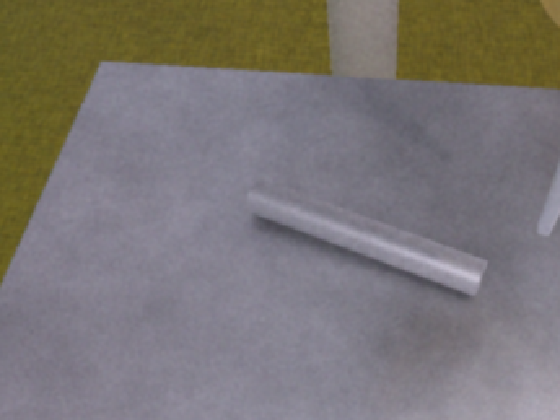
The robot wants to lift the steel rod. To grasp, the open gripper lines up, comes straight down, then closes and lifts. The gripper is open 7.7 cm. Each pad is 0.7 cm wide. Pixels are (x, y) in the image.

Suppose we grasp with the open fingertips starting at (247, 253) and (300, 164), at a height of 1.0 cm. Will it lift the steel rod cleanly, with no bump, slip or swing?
No
